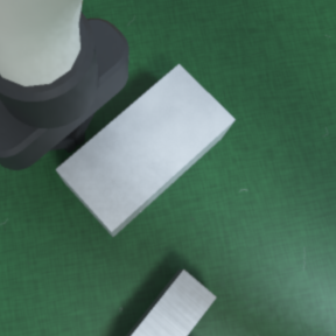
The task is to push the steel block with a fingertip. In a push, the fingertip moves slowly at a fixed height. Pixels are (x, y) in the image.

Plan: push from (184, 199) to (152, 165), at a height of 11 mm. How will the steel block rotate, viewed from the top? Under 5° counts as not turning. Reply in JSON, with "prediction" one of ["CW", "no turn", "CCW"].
{"prediction": "no turn"}
